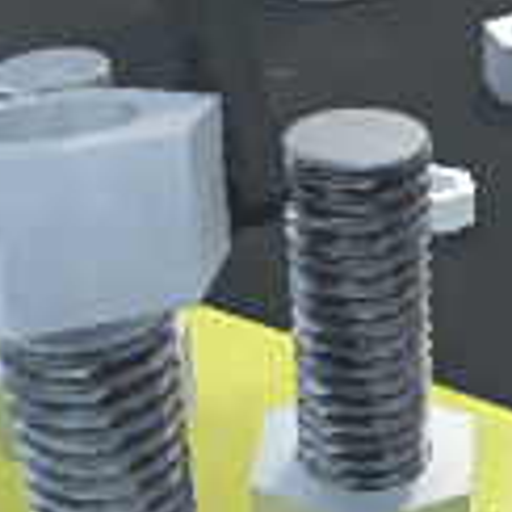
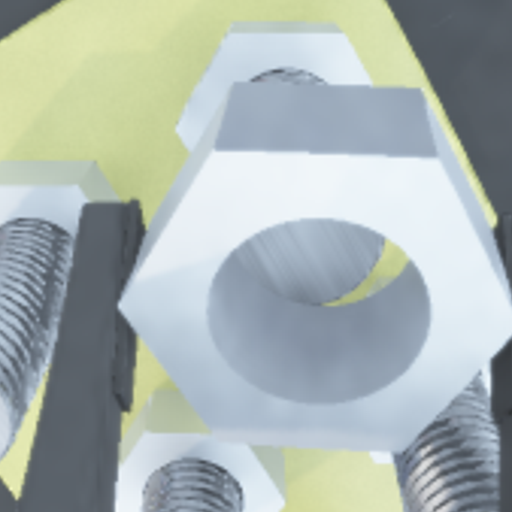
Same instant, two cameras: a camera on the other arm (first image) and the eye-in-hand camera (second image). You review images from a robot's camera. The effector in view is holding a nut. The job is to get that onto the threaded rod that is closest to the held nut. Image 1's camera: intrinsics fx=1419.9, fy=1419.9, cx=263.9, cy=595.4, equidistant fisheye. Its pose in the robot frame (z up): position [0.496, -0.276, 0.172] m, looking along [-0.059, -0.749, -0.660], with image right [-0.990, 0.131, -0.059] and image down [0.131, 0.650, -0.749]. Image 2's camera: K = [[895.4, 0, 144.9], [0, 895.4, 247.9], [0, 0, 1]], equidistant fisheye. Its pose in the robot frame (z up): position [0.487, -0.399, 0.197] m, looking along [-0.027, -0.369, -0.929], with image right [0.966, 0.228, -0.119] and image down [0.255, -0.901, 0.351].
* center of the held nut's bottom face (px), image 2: (322,226)
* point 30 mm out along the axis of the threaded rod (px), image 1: (49,82)
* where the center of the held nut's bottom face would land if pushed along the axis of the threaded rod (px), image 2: (320,213)
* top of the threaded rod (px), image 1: (81,301)
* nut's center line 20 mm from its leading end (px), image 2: (318,315)
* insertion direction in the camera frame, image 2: [0.12, -0.35, 0.93]
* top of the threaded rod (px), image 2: (301,231)
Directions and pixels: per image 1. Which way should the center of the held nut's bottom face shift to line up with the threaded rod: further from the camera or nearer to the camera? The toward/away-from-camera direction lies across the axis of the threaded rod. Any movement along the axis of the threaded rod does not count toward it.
further
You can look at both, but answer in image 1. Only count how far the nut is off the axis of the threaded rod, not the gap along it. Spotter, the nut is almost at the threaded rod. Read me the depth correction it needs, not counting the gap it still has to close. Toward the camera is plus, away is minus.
-3.0 mm
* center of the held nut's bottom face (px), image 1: (62,280)
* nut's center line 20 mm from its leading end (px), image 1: (46,123)
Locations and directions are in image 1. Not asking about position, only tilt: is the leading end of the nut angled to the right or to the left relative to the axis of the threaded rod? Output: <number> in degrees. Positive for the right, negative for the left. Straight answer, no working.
-2
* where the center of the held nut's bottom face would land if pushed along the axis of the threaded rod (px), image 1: (68,315)
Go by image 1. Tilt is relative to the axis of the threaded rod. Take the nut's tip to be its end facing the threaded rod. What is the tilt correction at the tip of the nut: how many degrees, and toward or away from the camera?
11° away from the camera
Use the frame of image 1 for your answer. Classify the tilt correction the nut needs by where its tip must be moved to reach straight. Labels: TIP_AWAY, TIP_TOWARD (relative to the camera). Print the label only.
TIP_AWAY
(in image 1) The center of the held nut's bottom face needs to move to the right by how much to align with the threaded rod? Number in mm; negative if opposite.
1.9
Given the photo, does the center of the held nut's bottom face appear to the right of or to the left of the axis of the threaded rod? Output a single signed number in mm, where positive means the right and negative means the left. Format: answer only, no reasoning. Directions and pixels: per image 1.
-1.9
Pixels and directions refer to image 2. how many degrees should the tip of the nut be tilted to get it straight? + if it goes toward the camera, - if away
-9°
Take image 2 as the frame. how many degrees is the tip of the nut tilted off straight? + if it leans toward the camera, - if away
+9°
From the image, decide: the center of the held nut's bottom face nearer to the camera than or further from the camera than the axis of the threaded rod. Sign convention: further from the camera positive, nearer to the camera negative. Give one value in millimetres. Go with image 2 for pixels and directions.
-2.0
